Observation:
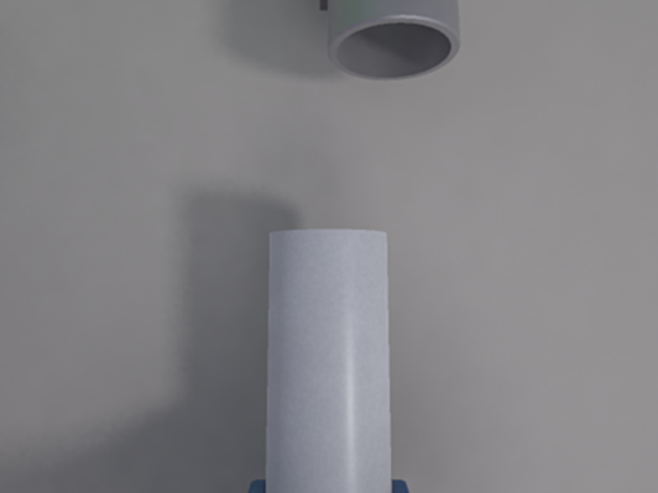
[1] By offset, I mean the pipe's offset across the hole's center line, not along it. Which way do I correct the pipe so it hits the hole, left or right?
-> right
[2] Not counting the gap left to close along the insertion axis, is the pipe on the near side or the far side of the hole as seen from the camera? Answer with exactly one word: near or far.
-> far
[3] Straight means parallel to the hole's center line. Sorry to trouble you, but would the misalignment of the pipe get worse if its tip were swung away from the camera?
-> No
